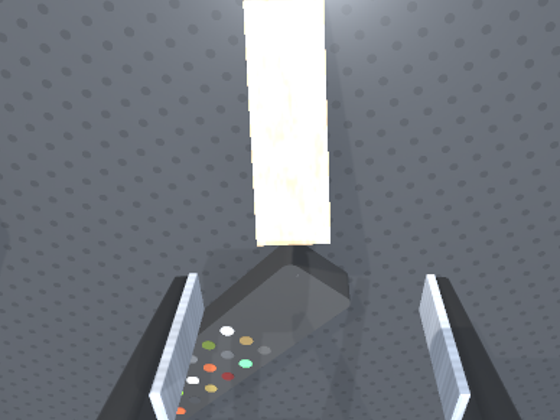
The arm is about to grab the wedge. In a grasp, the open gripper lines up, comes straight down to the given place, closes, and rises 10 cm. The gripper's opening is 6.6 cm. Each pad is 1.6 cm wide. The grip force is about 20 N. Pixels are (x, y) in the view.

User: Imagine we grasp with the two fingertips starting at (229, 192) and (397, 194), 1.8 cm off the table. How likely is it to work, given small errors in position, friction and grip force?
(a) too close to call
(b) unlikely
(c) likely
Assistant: c
